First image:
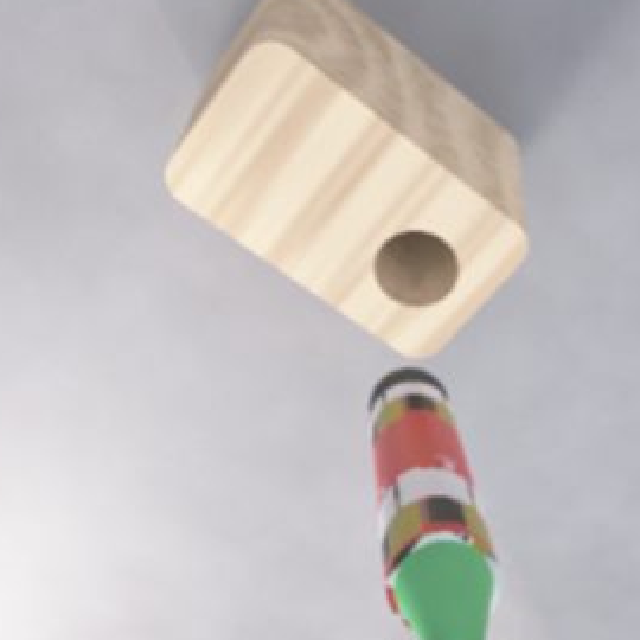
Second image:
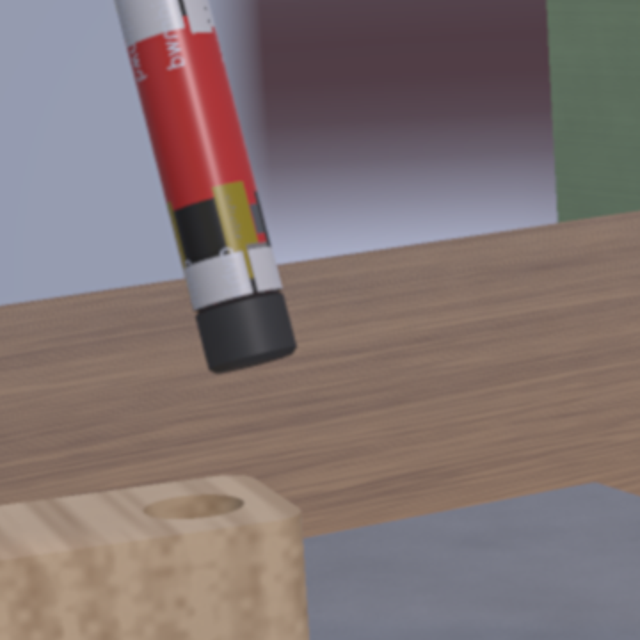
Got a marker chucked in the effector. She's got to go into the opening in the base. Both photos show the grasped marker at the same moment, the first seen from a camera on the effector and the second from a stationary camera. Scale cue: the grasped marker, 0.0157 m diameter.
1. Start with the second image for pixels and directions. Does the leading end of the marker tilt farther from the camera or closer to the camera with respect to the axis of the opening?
Closer
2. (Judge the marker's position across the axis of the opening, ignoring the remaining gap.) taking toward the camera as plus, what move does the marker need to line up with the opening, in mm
-10.1 mm
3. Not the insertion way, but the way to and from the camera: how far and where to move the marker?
10.1 mm farther from the camera
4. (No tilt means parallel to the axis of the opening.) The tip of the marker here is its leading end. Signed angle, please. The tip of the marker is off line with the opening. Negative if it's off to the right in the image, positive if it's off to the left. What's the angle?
-10.3°
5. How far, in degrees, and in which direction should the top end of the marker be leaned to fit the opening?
10.3° to the right
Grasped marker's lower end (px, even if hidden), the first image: (408, 404)
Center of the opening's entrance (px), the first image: (416, 269)
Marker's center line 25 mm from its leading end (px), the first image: (417, 446)
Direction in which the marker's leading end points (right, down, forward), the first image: [-0.12, -0.37, 0.92]
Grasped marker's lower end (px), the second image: (254, 364)
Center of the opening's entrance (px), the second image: (193, 506)
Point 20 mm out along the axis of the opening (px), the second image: (186, 394)
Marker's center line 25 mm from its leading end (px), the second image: (218, 222)
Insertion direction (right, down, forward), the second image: [0.06, 0.99, 0.15]
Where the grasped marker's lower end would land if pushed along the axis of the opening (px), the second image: (264, 515)
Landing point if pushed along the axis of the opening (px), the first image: (412, 335)
